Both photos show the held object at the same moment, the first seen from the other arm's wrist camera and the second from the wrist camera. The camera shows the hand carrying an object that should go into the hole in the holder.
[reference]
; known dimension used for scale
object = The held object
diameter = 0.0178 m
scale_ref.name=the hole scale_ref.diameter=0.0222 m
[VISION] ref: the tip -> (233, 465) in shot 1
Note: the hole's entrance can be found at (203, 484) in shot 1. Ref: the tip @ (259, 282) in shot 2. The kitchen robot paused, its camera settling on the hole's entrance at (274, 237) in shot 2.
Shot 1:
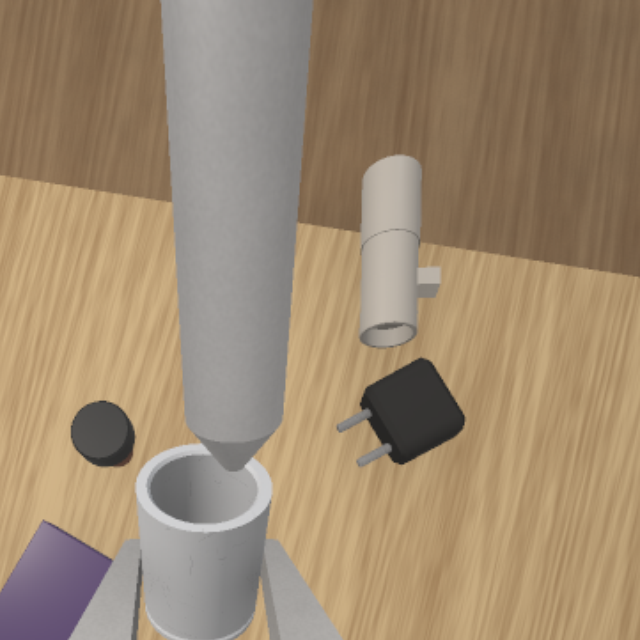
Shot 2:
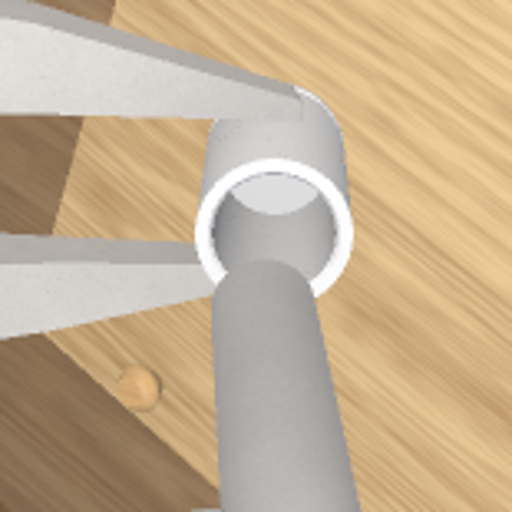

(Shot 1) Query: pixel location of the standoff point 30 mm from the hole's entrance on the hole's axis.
(208, 344)

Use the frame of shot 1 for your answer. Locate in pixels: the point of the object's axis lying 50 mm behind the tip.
(235, 154)

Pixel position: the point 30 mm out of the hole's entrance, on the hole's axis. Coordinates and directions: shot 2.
(272, 321)

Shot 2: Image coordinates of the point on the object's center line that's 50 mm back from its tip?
(279, 433)

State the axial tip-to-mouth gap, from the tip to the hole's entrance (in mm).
6.4 mm

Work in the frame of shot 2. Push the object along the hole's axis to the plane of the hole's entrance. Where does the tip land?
(260, 265)

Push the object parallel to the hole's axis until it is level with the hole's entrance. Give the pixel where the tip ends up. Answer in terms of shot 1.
(231, 490)

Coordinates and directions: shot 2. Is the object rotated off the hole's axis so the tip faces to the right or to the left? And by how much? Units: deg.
left, 4°

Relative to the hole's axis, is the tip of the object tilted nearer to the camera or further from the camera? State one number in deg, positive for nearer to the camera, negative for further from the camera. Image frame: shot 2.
-3

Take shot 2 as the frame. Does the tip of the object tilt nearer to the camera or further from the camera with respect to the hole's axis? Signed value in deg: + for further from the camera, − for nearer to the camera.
+3

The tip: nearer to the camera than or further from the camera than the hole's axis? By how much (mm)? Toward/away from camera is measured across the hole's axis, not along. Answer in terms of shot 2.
further, 5.4 mm

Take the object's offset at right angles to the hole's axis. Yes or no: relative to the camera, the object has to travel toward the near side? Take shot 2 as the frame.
Yes
